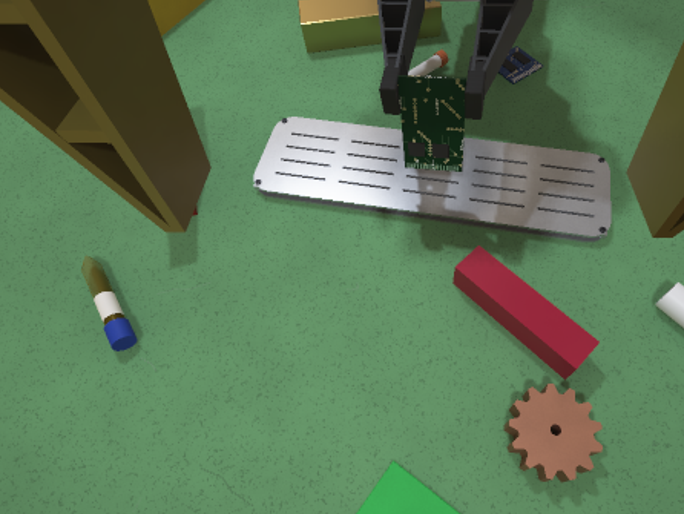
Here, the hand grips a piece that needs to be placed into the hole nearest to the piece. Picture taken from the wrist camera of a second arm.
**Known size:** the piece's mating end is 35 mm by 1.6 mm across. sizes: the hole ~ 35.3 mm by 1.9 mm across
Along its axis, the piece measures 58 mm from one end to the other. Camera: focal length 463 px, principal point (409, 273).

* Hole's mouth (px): (429, 193)
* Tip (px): (433, 169)
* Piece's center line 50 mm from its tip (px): (431, 92)
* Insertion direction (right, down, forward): [0.02, 0.47, 0.88]
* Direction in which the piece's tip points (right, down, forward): [0.06, 0.62, 0.78]
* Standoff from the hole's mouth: 24.3 mm
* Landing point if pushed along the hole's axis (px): (432, 194)
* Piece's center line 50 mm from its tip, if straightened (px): (436, 103)
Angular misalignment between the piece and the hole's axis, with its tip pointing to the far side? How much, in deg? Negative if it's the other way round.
-10.4
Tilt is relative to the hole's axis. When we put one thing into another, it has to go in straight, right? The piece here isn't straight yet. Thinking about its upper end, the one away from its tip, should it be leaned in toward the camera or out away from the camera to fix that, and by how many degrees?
In toward the camera, 10.4 degrees.
